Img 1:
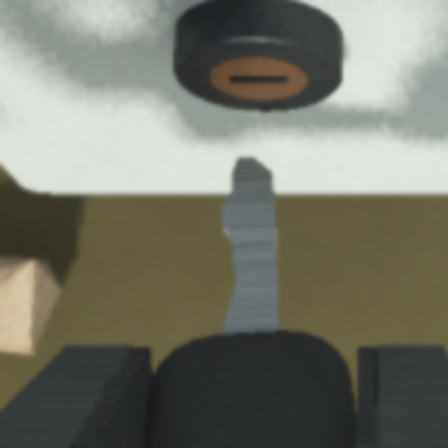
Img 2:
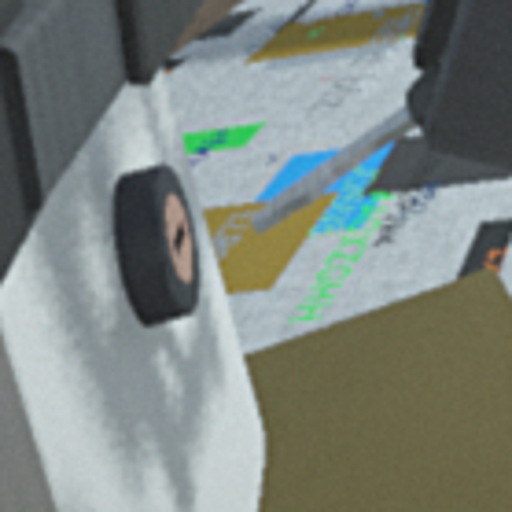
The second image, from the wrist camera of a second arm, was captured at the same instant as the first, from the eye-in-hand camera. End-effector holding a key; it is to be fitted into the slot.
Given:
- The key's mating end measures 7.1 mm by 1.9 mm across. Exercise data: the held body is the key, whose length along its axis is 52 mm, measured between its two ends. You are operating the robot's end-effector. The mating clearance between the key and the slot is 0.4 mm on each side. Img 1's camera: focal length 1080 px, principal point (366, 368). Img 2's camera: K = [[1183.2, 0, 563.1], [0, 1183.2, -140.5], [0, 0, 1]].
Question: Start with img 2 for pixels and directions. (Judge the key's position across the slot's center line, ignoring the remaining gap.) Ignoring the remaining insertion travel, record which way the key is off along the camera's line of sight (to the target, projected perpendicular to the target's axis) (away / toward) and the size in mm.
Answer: Toward, 1 mm

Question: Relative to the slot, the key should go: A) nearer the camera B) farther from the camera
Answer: B

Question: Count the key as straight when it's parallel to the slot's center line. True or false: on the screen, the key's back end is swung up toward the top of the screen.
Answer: True

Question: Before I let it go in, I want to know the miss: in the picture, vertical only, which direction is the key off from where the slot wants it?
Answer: Down
